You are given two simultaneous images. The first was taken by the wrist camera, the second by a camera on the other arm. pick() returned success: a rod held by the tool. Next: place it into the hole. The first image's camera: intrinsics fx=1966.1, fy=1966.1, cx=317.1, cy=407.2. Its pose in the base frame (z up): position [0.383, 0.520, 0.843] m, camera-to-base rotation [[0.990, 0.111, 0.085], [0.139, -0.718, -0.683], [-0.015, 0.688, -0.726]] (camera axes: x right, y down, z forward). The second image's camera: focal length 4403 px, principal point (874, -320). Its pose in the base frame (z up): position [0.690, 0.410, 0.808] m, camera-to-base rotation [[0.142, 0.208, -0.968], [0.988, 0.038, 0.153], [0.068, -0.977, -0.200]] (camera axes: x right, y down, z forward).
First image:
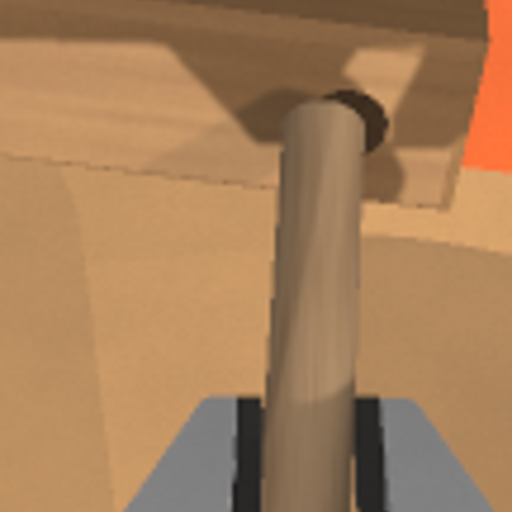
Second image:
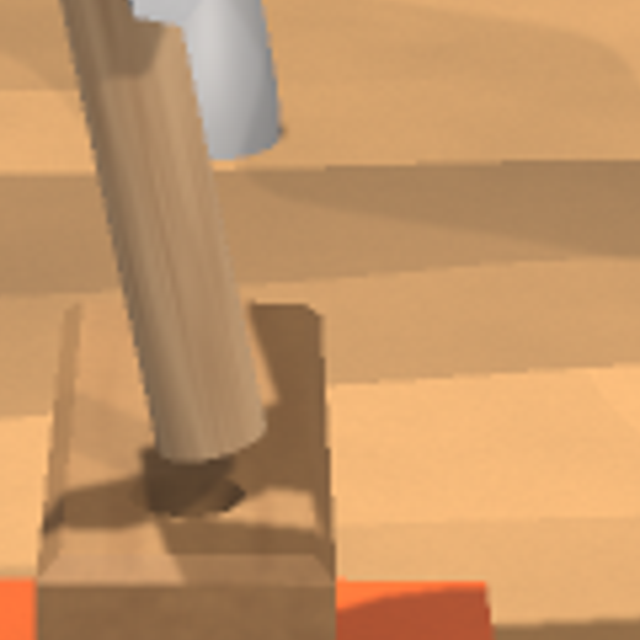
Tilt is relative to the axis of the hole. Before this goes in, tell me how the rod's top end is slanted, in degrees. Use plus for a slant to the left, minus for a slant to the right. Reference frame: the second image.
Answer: +13°
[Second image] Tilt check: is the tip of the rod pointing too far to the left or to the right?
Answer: right
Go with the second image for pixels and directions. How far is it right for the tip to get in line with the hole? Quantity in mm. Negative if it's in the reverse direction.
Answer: -2
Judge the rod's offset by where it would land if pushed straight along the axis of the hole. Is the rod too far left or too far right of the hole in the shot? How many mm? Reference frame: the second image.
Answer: Right, 2 mm
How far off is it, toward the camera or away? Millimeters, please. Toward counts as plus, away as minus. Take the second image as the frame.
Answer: -2 mm
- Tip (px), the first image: (323, 128)
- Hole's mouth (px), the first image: (346, 125)
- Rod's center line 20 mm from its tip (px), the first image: (314, 301)
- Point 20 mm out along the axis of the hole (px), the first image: (345, 257)
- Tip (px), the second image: (211, 437)
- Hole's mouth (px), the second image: (187, 494)
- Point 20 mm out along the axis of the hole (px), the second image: (198, 220)
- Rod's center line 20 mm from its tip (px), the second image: (154, 170)
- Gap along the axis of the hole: 3 mm
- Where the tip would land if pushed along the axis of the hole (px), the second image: (210, 481)
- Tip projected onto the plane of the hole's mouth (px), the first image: (323, 108)
